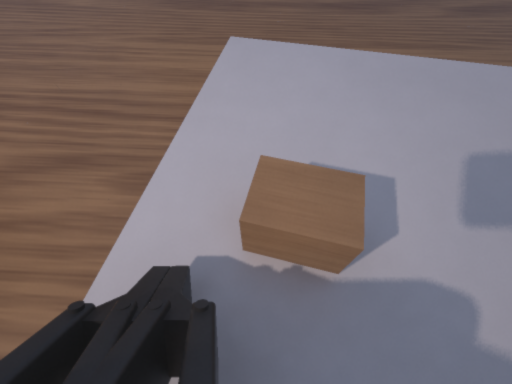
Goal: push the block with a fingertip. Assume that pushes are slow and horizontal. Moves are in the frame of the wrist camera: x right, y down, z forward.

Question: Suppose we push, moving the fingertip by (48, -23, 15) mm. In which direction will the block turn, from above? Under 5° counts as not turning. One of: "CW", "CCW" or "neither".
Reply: CW

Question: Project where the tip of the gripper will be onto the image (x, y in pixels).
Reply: (275, 233)

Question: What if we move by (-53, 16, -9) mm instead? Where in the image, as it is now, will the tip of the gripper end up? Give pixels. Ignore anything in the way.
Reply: (39, 334)

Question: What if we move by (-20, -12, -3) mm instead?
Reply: (126, 264)
